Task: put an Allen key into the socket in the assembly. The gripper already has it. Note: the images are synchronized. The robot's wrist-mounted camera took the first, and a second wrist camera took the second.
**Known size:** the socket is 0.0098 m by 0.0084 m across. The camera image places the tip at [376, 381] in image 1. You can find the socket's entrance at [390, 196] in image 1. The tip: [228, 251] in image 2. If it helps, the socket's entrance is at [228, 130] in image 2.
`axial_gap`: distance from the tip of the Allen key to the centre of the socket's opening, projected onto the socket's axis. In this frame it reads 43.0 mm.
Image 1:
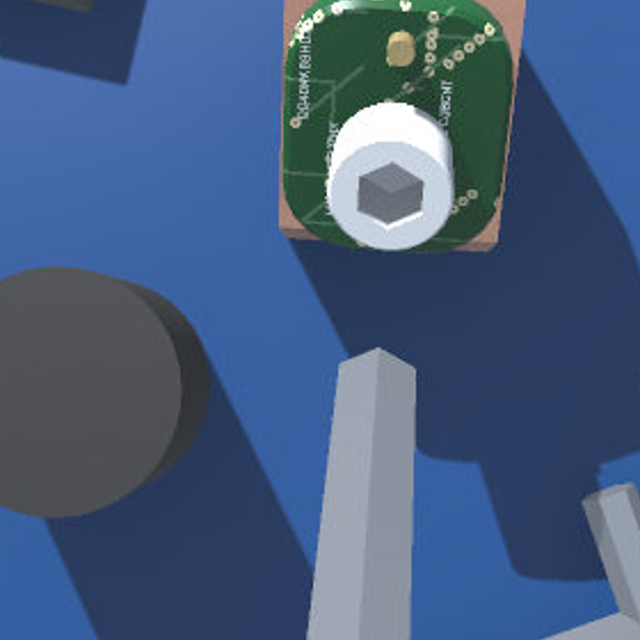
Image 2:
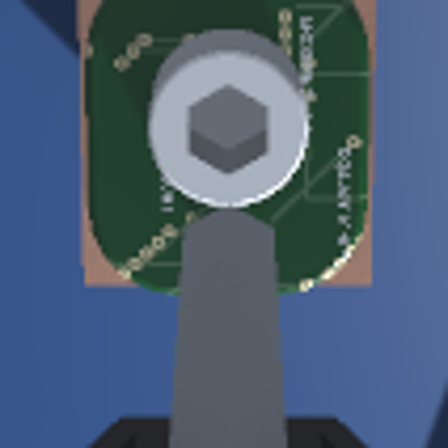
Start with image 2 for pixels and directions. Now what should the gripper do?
It's lined up and straight, so push it straight in.
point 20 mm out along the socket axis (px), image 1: [384, 271]
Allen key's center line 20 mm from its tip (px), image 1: [367, 509]
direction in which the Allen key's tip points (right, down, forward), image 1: [0.02, -0.49, 0.87]
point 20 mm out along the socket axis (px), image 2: [228, 180]
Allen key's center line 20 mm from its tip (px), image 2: [228, 325]
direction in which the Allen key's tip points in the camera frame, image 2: [0.00, -0.30, 0.96]
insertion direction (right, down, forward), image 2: [0.00, -0.30, 0.96]
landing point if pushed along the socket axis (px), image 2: [228, 130]
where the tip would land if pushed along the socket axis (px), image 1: [390, 195]
